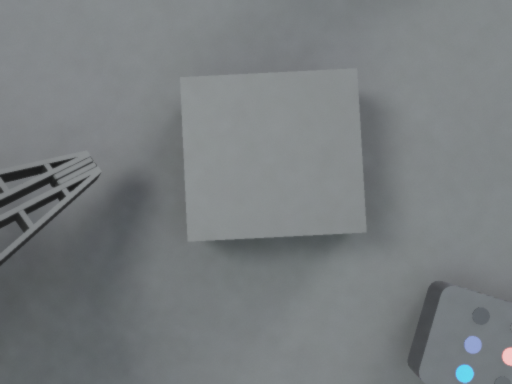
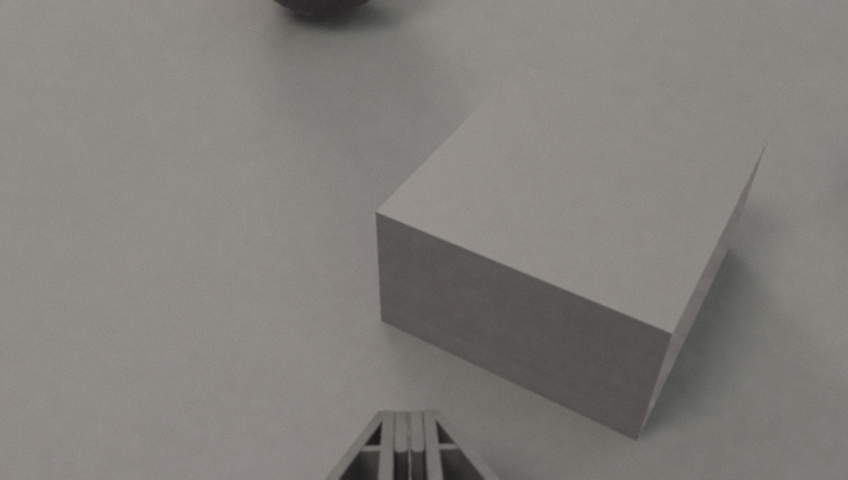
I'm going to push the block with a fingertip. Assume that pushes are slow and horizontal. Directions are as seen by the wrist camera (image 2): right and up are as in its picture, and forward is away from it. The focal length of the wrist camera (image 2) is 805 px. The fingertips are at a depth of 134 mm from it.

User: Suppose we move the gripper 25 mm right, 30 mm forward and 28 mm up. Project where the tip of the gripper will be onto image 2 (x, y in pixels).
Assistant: (535, 261)

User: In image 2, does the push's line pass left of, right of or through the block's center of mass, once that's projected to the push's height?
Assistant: Through it

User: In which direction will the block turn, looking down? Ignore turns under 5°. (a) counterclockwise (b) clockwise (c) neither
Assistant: c

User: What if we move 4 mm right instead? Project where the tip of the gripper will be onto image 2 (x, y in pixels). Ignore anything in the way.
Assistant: (434, 434)

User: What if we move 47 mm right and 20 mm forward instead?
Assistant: (654, 408)

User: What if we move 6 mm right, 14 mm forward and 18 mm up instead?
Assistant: (443, 319)

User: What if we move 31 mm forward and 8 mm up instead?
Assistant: (412, 361)

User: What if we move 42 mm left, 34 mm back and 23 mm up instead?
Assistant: (63, 319)
